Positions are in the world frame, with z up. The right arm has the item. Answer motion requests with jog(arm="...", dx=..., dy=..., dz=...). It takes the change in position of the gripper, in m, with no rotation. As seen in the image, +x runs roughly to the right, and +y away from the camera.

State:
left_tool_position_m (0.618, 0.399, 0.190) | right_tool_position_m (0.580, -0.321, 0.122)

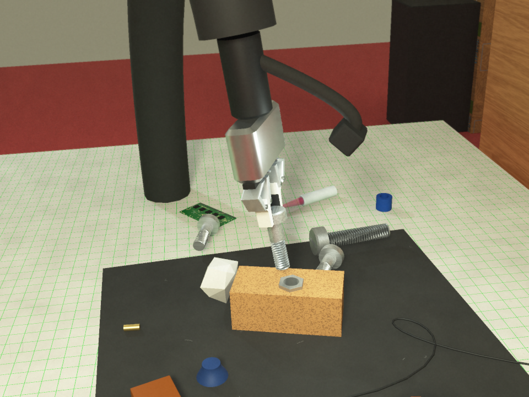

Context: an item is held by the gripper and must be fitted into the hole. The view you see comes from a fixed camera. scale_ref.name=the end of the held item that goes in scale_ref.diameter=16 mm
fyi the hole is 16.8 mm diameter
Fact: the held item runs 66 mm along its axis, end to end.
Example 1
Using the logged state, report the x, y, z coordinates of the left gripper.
(0.618, 0.399, 0.190)
